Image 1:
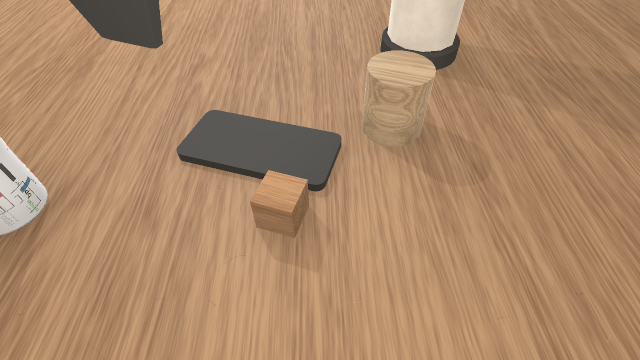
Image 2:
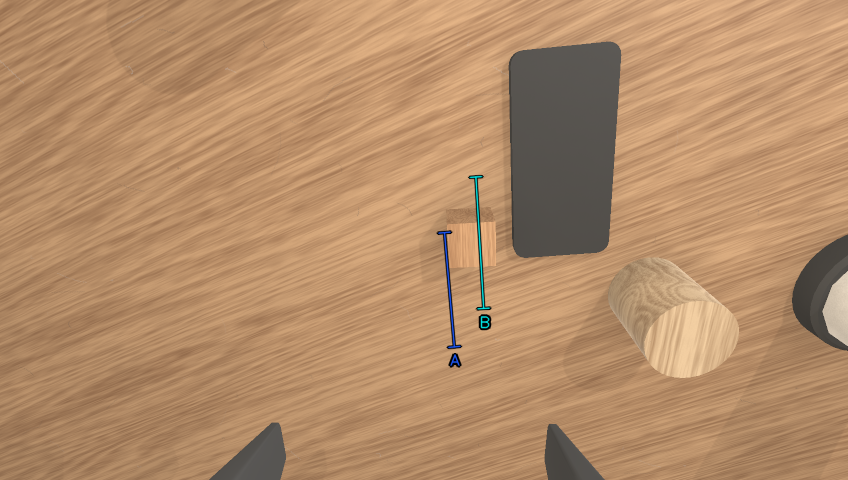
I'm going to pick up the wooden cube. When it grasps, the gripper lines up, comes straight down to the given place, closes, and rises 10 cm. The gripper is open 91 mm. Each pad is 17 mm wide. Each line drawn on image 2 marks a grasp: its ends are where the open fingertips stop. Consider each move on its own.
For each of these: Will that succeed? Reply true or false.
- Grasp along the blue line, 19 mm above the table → false
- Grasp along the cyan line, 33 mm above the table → false
